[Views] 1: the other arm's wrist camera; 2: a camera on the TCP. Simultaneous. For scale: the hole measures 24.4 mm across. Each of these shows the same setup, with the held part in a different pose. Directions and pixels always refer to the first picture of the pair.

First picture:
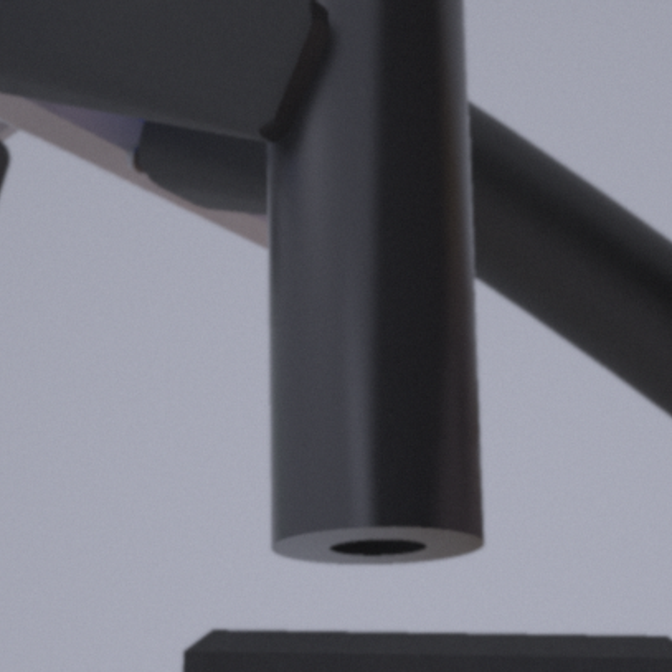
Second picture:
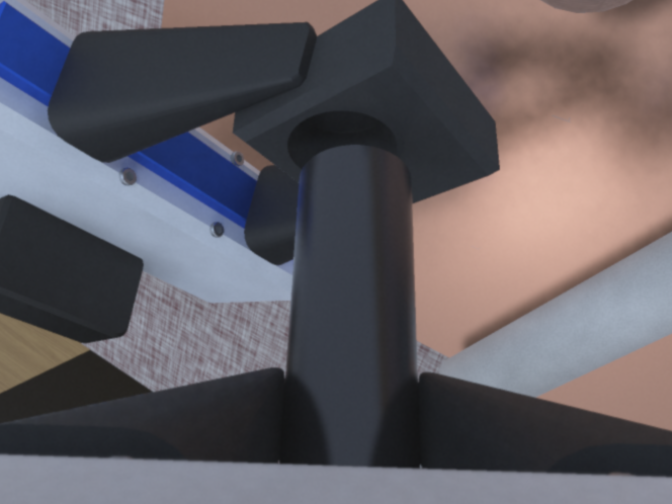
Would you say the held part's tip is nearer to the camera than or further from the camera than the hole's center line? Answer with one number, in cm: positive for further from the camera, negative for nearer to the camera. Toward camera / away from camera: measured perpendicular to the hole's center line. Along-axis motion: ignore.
0.36

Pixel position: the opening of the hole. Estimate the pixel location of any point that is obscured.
(373, 641)

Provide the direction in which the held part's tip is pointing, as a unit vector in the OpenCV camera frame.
[0.03, 0.99, -0.13]

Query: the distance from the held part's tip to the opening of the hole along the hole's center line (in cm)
1.06 cm

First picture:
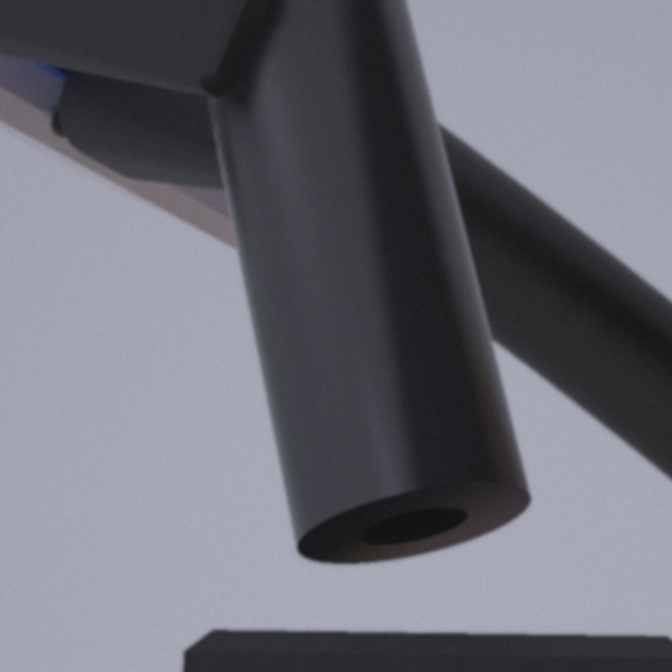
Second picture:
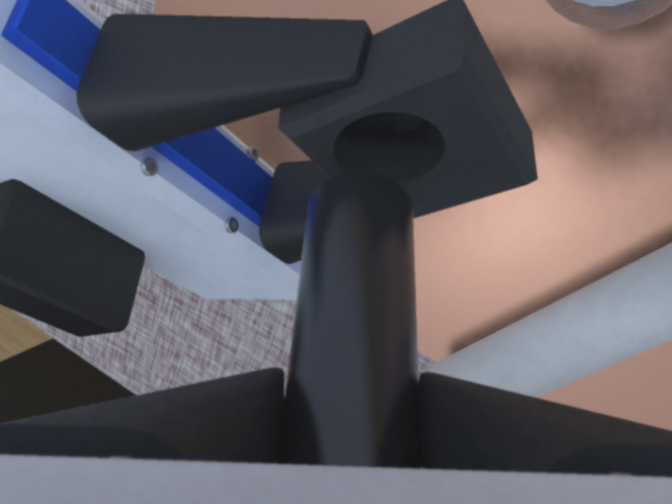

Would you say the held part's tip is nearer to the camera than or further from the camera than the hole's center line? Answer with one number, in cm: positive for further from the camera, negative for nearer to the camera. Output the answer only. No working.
-0.96

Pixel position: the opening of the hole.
(373, 641)

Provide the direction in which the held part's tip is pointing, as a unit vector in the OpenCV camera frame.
[0.21, 0.96, -0.21]

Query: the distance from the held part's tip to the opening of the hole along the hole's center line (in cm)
1.08 cm

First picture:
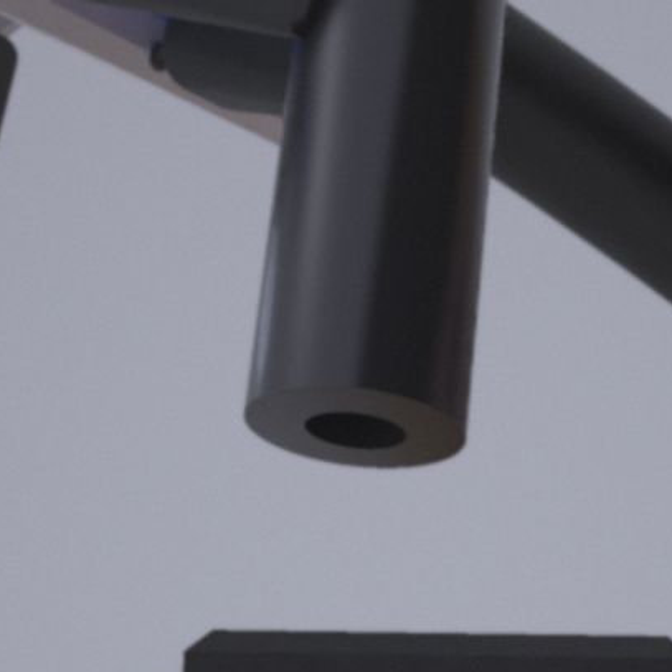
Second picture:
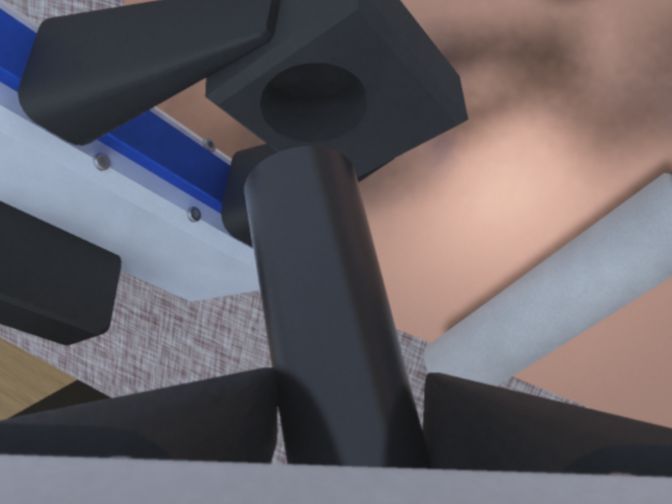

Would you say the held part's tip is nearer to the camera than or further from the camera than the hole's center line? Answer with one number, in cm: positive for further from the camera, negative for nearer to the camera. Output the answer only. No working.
-0.30

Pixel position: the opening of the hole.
(373, 641)

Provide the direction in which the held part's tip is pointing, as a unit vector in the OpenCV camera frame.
[-0.09, 0.97, -0.20]

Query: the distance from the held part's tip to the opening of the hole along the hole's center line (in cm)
2.21 cm
